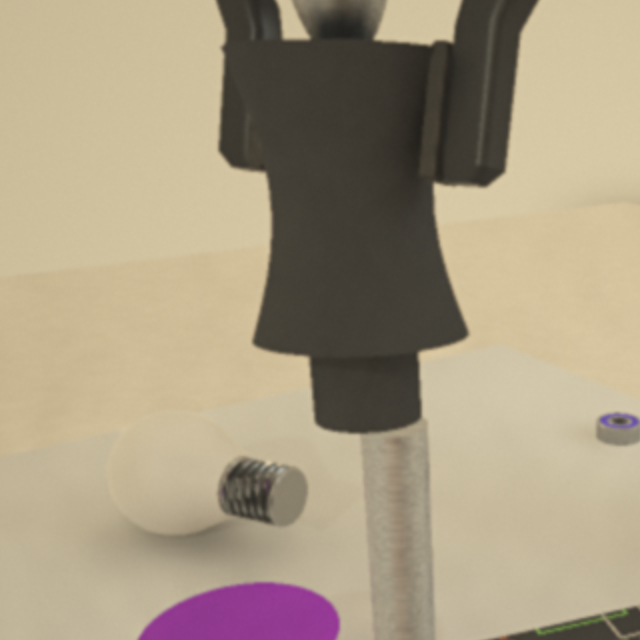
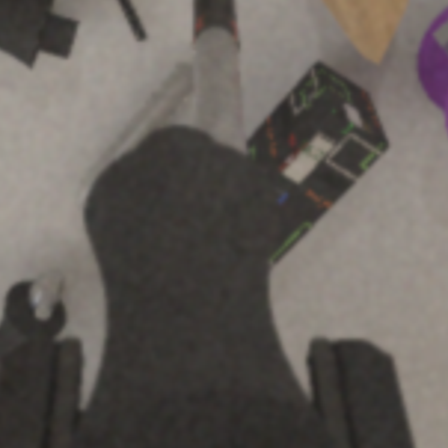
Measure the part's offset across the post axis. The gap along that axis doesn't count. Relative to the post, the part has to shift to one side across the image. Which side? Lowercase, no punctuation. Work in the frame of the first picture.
right
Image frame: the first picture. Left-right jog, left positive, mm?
-3.6 mm
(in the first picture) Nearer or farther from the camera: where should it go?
farther
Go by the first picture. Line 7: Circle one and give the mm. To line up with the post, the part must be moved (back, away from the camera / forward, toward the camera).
Back, away from the camera, 15.3 mm
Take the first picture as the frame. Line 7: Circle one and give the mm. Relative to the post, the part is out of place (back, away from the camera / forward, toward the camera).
Forward, toward the camera, 15.3 mm
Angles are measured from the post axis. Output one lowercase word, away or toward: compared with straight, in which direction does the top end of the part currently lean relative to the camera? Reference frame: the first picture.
away
